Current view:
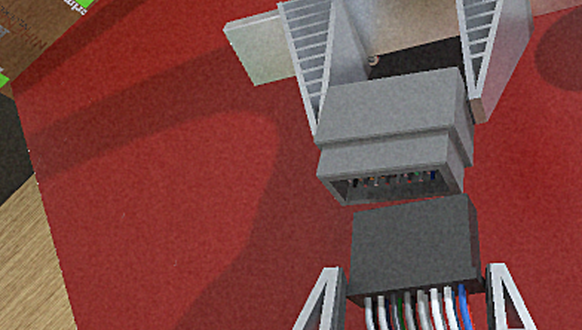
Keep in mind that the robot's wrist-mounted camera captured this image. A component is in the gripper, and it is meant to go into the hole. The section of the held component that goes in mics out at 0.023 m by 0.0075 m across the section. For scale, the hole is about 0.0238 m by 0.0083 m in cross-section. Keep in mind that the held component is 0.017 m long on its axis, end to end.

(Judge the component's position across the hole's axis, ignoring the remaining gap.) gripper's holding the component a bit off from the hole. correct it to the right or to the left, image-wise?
to the left
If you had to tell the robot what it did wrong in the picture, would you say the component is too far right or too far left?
I'd say it's too far right.
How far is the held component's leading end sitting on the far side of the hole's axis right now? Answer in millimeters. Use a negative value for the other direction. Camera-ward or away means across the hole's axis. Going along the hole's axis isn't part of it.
-3
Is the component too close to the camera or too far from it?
Too close
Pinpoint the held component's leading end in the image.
x=415, y=210
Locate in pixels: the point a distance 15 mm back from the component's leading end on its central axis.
x=415, y=285
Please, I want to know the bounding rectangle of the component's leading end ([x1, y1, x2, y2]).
[353, 191, 476, 226]
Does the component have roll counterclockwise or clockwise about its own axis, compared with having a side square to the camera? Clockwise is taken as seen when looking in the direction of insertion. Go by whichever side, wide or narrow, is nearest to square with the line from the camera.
counterclockwise
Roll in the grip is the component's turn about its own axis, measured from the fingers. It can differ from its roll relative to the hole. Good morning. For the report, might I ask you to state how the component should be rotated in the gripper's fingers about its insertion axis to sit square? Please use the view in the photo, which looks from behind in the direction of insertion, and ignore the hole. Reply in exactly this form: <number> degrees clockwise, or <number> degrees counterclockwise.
16.8 degrees clockwise
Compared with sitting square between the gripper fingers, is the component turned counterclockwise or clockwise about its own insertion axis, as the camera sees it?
Counterclockwise
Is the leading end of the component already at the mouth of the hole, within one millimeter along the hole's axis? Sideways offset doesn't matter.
no
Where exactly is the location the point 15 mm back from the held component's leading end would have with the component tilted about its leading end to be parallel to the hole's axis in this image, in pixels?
x=407, y=283
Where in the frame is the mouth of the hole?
x=389, y=186
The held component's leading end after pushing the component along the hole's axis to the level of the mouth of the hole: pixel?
x=418, y=182
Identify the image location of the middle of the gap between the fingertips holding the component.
x=415, y=273
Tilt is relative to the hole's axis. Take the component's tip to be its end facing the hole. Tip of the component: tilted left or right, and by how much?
Left by 5.9°
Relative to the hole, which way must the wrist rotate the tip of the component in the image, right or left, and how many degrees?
Right, 5.9 degrees
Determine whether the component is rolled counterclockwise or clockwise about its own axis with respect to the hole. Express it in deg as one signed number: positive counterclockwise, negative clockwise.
0.6
